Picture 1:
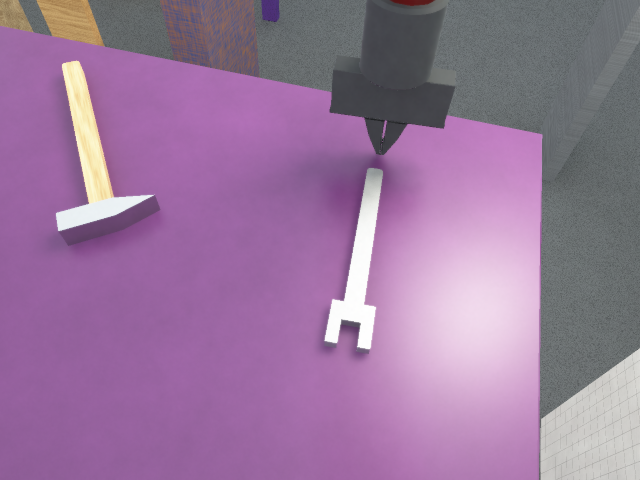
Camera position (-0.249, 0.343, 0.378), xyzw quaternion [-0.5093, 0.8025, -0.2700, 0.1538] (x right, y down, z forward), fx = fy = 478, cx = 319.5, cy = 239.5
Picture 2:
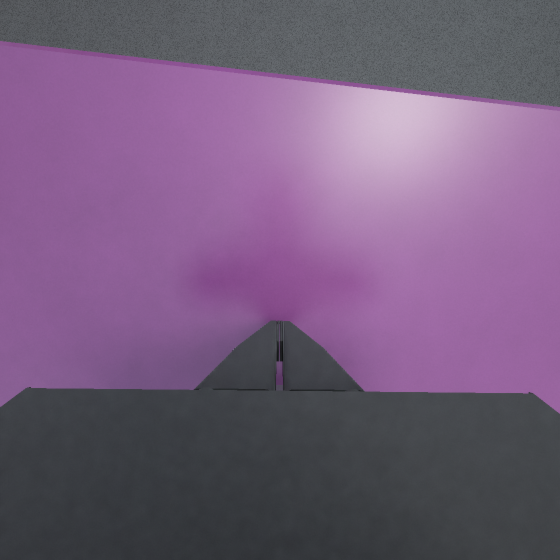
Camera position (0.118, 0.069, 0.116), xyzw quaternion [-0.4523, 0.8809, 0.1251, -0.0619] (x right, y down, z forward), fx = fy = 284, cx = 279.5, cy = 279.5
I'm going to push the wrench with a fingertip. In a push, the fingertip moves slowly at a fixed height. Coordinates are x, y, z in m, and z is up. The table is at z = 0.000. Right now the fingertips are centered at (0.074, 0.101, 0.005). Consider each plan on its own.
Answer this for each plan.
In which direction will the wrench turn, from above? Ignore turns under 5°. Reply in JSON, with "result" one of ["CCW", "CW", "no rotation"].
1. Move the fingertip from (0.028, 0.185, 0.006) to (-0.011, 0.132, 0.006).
{"result": "CW"}
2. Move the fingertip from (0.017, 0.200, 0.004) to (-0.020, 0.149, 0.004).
{"result": "CW"}
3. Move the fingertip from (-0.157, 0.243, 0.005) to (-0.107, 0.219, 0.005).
{"result": "no rotation"}
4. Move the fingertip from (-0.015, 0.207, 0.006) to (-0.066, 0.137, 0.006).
{"result": "CW"}
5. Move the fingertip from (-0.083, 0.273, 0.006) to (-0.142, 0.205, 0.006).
{"result": "CCW"}
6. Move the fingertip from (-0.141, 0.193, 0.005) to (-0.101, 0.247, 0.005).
{"result": "CW"}
